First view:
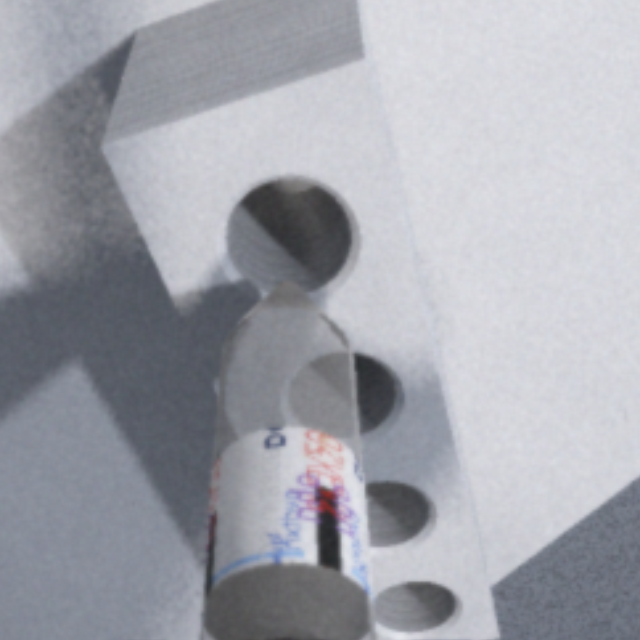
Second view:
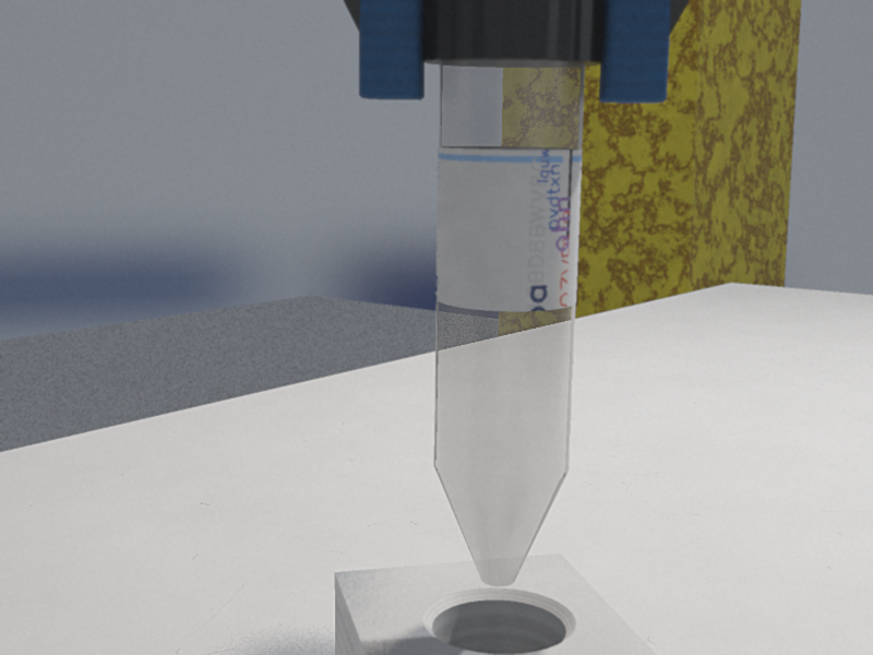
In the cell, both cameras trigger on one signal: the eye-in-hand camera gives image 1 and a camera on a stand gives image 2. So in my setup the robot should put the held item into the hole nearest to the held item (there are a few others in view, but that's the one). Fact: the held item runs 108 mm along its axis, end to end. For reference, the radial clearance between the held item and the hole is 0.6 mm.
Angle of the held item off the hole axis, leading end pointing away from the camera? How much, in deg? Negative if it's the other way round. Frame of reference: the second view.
+1
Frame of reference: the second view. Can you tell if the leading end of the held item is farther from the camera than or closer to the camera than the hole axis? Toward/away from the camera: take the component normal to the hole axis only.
closer
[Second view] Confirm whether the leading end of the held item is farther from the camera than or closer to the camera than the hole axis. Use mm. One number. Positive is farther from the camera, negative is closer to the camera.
-5
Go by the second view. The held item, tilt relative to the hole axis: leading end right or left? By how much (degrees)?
1 deg left
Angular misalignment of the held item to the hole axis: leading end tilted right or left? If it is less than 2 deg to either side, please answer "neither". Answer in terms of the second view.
neither
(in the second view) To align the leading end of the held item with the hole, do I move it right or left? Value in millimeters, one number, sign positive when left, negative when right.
0
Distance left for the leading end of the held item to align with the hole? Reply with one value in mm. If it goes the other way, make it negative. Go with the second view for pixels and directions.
0
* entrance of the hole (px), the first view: [288, 245]
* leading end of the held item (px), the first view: [286, 294]
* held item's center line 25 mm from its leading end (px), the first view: [287, 373]
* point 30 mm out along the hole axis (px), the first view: [287, 331]
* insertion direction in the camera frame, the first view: [0.00, -0.75, 0.66]
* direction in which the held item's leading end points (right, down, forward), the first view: [-0.01, -0.76, 0.65]
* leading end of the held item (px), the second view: [497, 579]
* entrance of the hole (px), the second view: [498, 618]
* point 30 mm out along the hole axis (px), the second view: [501, 469]
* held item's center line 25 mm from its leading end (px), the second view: [501, 452]
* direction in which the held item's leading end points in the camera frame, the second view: [-0.01, 0.98, 0.18]
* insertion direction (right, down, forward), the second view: [-0.01, 0.99, 0.16]
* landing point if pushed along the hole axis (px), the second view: [497, 630]
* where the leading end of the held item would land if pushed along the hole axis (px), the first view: [287, 267]
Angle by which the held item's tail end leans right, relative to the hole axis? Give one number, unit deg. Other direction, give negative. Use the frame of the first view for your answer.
+1
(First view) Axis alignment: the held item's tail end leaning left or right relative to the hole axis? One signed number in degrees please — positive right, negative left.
+1
